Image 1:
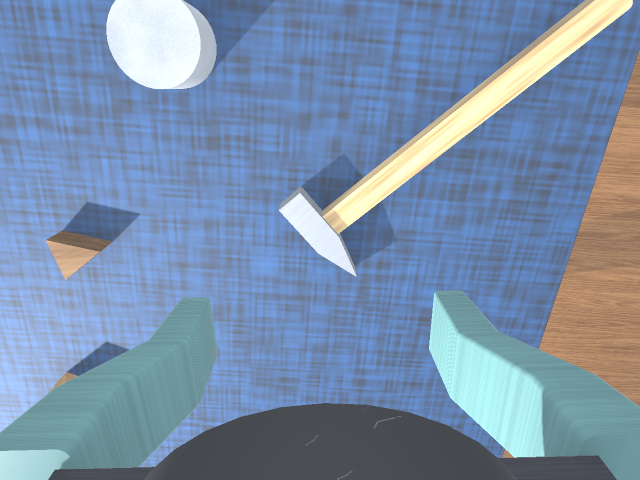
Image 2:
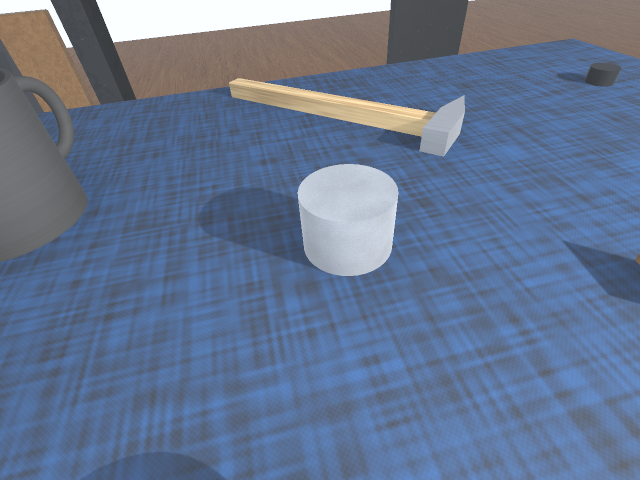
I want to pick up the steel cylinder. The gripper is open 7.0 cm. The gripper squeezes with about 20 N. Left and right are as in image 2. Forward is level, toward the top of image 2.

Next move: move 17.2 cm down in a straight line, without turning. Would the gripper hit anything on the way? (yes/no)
yes
